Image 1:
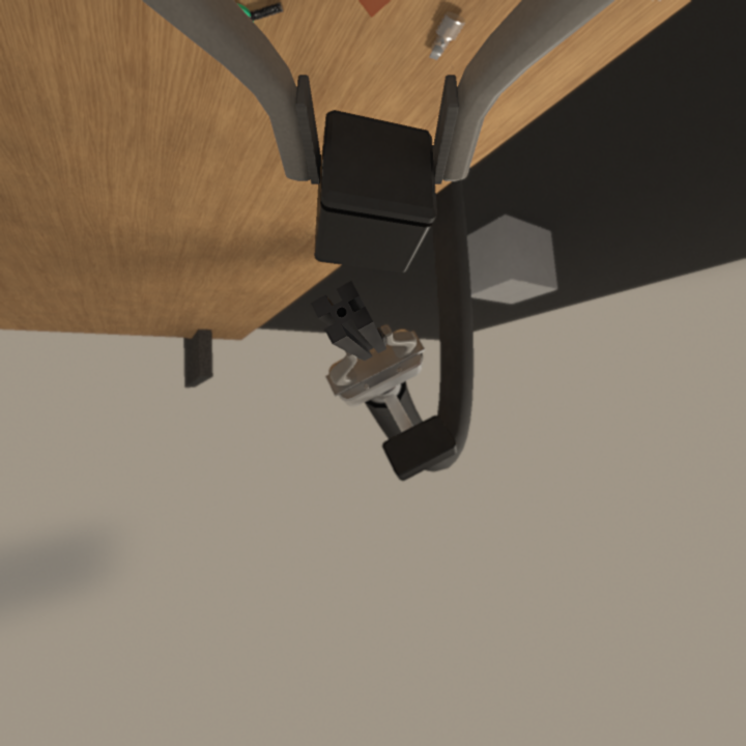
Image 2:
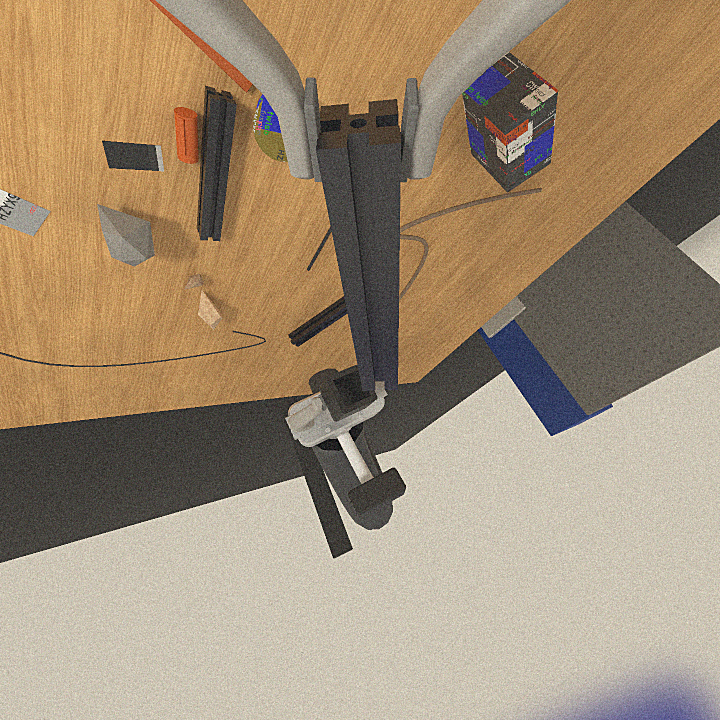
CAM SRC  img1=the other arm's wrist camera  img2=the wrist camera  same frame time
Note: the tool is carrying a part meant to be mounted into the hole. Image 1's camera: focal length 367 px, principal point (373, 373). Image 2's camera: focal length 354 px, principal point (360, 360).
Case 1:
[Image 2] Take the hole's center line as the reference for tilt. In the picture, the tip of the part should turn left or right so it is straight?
left

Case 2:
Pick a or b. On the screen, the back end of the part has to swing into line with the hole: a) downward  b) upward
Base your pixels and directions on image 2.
a

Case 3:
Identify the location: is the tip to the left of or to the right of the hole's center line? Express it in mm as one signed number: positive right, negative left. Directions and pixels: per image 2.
3.0

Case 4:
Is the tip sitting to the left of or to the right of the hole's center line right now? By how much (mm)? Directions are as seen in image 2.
Right, 3.0 mm

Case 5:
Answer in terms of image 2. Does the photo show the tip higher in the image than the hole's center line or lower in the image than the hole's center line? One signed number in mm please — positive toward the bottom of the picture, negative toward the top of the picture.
6.0

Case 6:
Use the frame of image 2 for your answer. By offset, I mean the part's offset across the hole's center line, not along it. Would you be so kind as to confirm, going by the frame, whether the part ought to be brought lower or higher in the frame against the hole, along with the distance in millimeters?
Higher, 6.0 mm

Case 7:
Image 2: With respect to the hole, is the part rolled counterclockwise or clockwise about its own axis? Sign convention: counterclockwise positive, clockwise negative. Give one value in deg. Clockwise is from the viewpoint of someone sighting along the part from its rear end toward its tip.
-29

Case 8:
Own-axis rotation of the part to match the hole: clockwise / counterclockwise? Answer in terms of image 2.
Counterclockwise
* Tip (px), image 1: (341, 312)
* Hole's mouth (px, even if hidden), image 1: (362, 227)
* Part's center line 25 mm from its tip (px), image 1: (350, 321)
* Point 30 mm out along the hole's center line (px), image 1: (347, 278)
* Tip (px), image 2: (379, 374)
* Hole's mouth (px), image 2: (352, 388)
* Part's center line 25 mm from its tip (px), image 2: (377, 352)
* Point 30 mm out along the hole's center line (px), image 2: (366, 373)
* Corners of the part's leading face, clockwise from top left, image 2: (362, 360), (396, 359), (397, 389), (362, 390)
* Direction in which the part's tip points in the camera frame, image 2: [0.09, 0.49, 0.87]
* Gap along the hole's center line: 45.6 mm
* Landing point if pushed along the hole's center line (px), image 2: (356, 396)
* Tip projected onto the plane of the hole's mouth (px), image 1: (362, 245)
